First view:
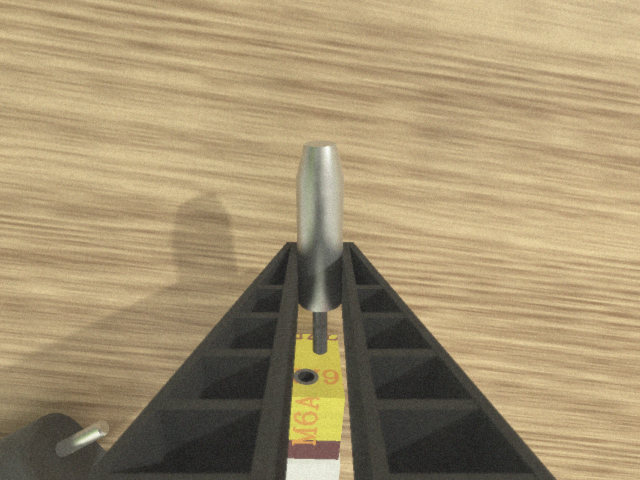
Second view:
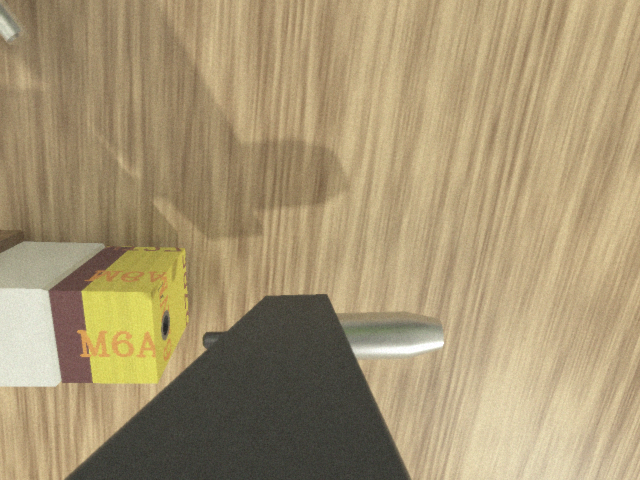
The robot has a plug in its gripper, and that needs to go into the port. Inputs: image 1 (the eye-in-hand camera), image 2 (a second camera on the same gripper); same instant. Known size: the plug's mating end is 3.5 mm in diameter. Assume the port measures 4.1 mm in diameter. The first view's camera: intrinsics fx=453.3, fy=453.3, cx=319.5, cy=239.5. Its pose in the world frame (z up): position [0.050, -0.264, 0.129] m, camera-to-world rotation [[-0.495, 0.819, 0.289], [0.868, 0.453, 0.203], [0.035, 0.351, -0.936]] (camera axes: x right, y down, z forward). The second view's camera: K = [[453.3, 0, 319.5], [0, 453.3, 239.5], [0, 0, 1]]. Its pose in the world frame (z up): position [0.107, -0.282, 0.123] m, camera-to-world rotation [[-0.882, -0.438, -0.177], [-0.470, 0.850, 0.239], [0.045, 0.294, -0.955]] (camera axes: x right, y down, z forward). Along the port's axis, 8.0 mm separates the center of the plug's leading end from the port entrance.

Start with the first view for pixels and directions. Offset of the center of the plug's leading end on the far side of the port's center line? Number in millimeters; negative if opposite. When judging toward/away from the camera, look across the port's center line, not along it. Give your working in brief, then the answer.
The first view: tip at (319, 351), port at (306, 376)
The second view: tip at (204, 340), port at (165, 325)
Let g be the gap along the axis, d the offset away from the first view's camera, and s the offset to the right in the first view
s ≈ 2.9 mm
In the first view it looks 5.8 mm out along the axis: 0.8 g + 0.61 d - 0.01 s = 5.8
In the second view it looks 7.8 mm out along the axis: 0.97 g + 0.24 d + 0.11 s = 7.8
Solving: g = 7.9 mm, d = -0.8 mm
Final answer: -0.8
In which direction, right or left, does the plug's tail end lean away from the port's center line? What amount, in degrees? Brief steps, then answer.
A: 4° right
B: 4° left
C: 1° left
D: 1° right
Tip at (319, 351)
30 mm back along its center line: (319, 234)
If it were straight, that would be at (329, 232)
The difference has a component of 9.5 px left
At about 4.71 px/mm, that's 9.5 / 4.71 = 2.0 mm
Its tail end leans asin(2.0 / 30) = 4° that way, so its tip points right
Final answer: B
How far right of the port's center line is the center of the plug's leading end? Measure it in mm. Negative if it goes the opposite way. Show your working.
Tip at (319, 351), port at (306, 376)
Gap along the axis ≈ 8.0 mm
Pushed straight in, it lands at (317, 379)
Its miss has a component of 11.9 px right
Scale that way ≈ 4.1 px/mm
Offset = 11.9 / 4.1 = 2.9 mm
Final answer: 2.9
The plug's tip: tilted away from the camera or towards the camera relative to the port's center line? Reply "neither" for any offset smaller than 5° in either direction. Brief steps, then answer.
If it were straight, the plug would be seen about 56° from end-on
It's seen about 53° from end-on
Its tail end leans 56 - 53 = 3° towards the camera, so its tip points away from the camera
Final answer: neither
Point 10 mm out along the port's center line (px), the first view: (308, 341)
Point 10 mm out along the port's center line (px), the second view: (214, 325)
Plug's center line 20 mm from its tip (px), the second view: (299, 337)
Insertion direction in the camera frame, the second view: [-1.00, -0.02, -0.06]
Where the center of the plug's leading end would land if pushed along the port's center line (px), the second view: (164, 339)
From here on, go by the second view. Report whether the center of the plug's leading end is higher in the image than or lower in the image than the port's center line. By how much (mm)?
3.0 mm lower
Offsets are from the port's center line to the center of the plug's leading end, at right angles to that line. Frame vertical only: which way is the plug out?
Toward the bottom
